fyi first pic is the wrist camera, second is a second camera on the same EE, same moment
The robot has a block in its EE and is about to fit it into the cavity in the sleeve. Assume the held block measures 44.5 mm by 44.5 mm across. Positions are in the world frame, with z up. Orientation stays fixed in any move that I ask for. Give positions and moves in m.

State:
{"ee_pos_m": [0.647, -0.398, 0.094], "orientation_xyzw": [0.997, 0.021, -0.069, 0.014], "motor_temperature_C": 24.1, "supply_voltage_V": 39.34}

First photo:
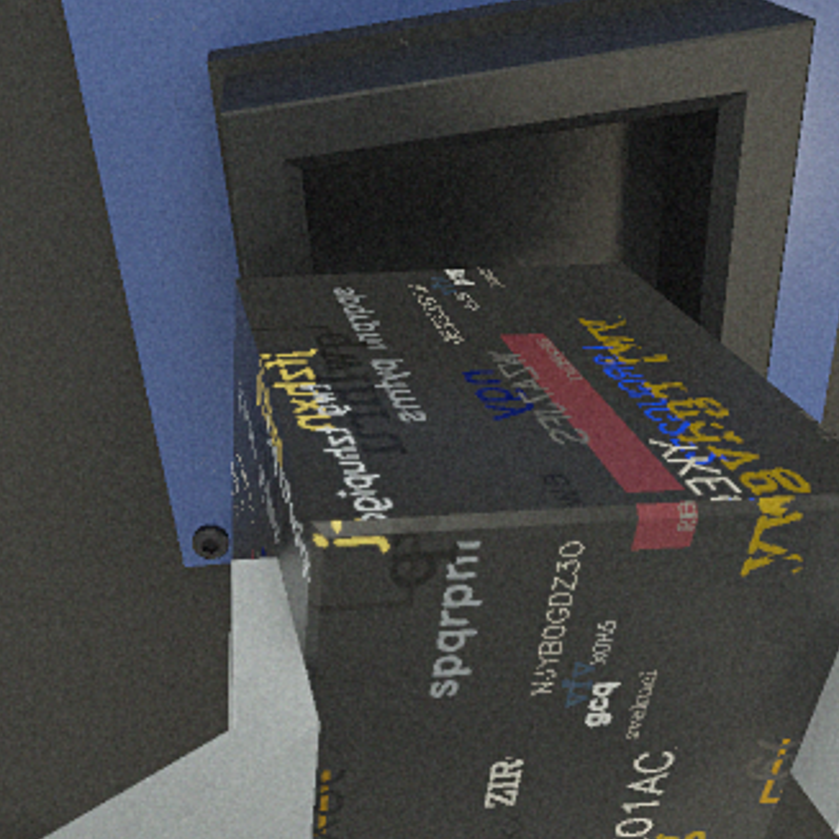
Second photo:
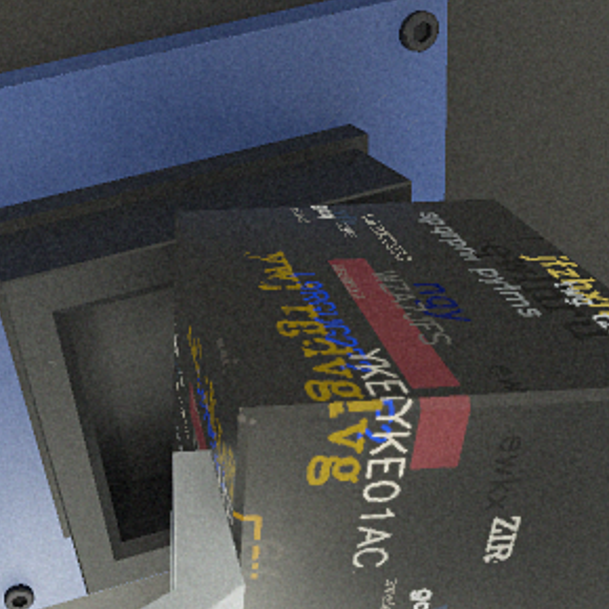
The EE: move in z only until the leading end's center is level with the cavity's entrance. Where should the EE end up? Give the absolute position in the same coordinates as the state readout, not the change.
[0.647, -0.398, 0.089]
